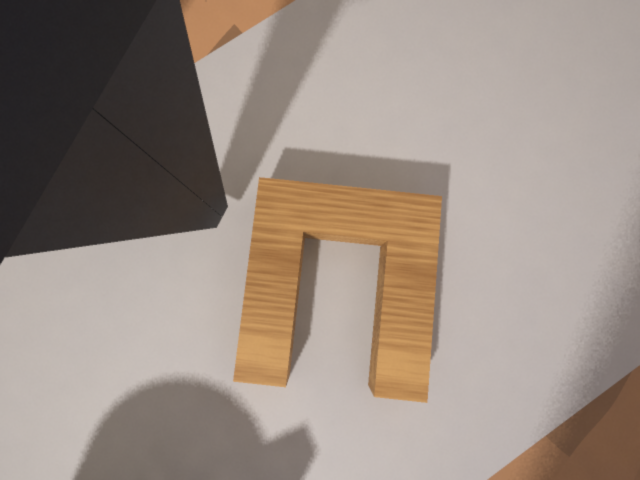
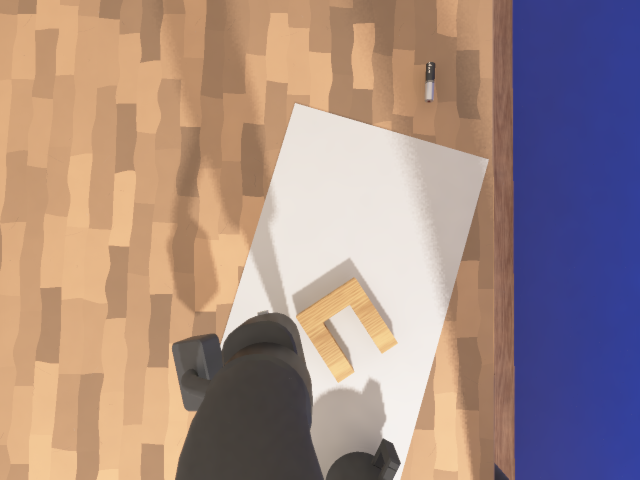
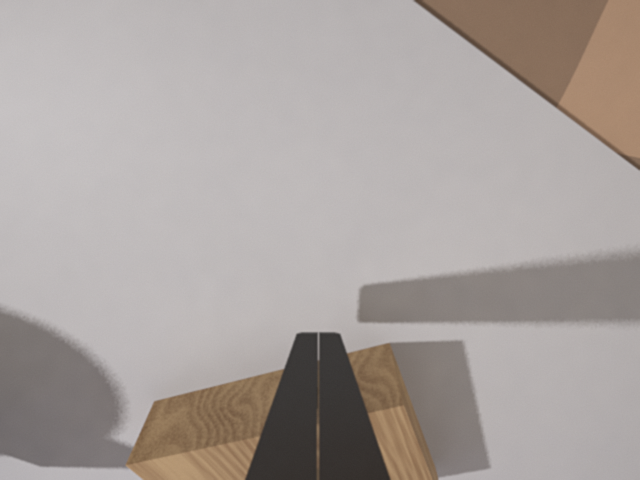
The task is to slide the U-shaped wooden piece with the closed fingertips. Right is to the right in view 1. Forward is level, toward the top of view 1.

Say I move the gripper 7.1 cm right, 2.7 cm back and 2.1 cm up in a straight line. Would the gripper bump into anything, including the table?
Yes
